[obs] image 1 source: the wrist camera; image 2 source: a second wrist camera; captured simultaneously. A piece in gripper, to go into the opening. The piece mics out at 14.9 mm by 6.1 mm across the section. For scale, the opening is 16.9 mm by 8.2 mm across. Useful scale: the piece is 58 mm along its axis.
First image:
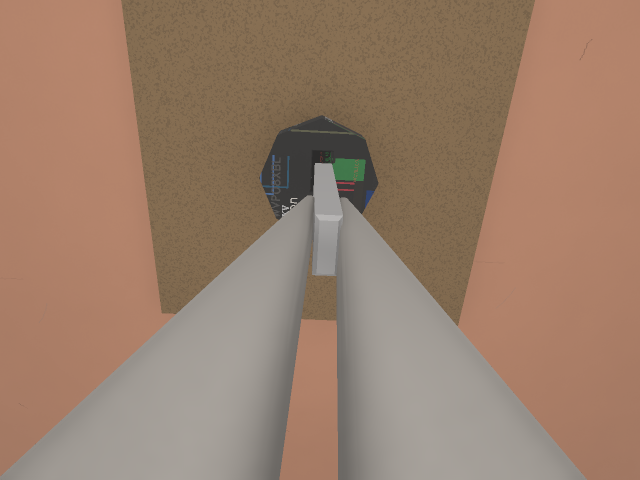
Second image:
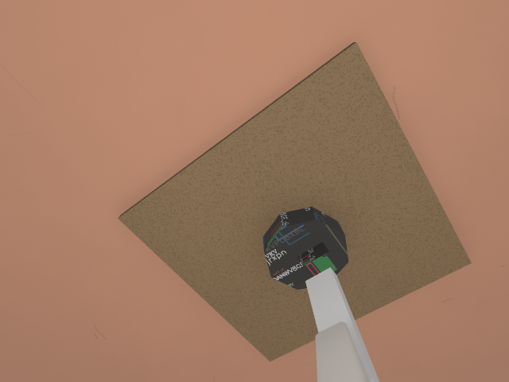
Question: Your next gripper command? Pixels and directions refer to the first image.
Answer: It's lined up and straight, so push it straight in.
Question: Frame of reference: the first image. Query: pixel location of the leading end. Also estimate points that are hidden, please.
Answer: (322, 183)
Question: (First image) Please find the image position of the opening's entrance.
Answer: (321, 172)
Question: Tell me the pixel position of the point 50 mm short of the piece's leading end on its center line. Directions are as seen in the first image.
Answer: (326, 234)
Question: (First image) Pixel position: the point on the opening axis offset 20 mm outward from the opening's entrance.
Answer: (322, 184)
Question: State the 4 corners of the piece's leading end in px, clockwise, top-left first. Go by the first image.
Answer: (317, 165), (328, 165), (326, 200), (315, 199)
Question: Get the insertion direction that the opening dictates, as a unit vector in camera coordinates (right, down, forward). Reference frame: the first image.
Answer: [0.00, -0.39, 0.92]
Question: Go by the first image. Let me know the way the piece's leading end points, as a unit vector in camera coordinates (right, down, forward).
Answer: [0.00, -0.39, 0.92]
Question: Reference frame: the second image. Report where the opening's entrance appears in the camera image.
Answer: (313, 254)
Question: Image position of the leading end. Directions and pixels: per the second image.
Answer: (320, 276)
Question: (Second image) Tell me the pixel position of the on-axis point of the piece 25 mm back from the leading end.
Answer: (333, 315)
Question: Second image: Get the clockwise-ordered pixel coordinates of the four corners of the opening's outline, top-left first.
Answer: (296, 257), (322, 242), (329, 251), (304, 266)
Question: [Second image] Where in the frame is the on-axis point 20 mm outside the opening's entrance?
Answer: (320, 278)
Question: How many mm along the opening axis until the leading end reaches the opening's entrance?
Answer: 19 mm
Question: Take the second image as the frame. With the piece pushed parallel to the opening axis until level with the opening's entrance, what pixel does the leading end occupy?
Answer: (313, 254)
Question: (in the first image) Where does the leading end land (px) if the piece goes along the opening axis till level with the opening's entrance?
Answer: (321, 171)
